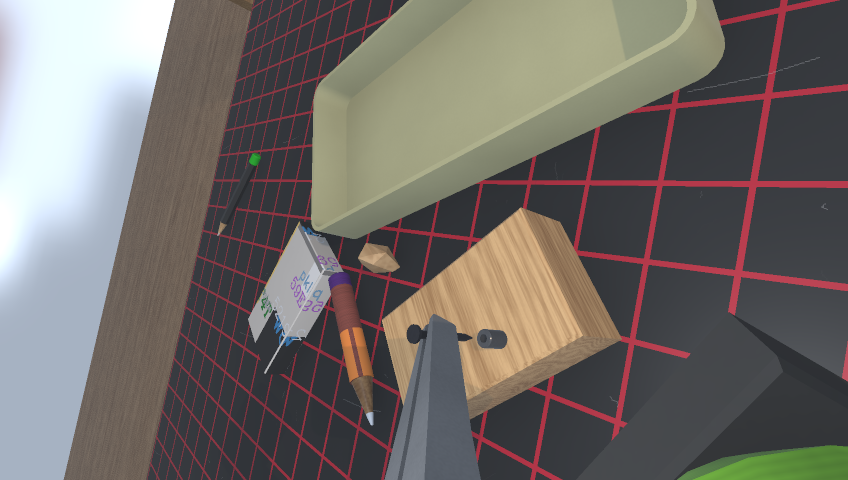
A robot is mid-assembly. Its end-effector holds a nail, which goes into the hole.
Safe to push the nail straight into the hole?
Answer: Yes. It's lined up and straight, so guide it straight in.
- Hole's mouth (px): [483, 338]
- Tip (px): [472, 338]
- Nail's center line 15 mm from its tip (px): [439, 335]
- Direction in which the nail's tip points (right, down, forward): [0.73, 0.18, 0.66]

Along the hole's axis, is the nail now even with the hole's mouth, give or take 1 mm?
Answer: No
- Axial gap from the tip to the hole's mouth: 6 mm
